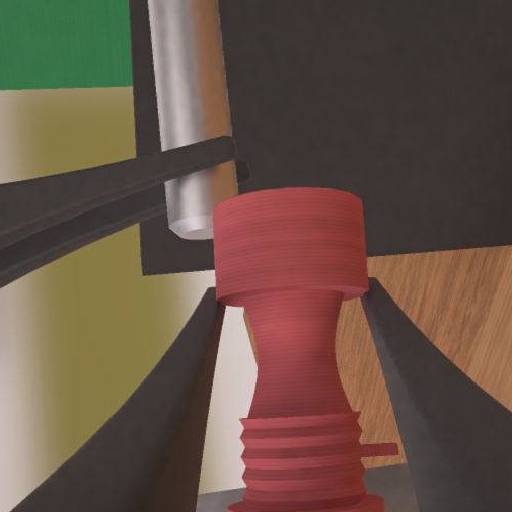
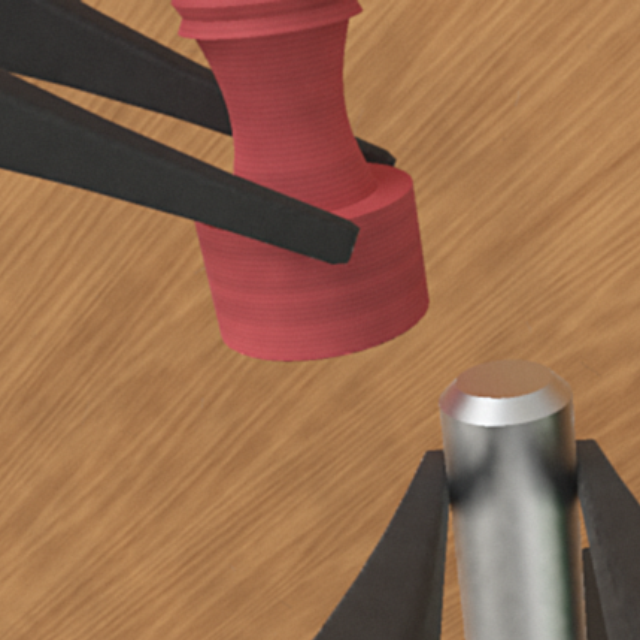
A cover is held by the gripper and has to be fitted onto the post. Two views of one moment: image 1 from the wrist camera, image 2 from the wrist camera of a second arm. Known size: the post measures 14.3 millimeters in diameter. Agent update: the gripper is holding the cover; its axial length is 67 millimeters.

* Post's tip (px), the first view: (206, 233)
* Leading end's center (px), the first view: (287, 208)
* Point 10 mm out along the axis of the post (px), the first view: (211, 283)
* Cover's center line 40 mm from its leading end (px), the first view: (302, 453)
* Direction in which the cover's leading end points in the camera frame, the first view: [-0.06, -0.98, 0.17]
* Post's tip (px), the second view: (504, 378)
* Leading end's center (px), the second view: (326, 316)
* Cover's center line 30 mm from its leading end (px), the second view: (278, 59)
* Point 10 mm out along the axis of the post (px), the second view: (496, 288)
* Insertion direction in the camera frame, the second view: [0.08, 0.91, 0.42]
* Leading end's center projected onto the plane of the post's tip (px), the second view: (328, 333)
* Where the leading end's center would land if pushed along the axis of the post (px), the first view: (285, 195)
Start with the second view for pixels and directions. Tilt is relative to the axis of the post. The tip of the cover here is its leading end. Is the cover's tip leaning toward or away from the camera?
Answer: It's leaning away from the camera.
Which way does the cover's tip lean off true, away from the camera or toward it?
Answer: Away
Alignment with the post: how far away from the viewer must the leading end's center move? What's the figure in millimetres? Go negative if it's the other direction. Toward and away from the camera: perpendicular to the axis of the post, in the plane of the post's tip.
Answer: -19.9
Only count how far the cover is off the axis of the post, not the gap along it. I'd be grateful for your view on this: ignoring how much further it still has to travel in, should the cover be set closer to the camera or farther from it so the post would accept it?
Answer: closer
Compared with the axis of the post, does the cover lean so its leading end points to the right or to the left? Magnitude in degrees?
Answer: Right, 1 degree
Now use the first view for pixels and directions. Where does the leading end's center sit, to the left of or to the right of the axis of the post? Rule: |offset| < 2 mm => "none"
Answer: Right
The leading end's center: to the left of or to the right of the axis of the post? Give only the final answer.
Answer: Right
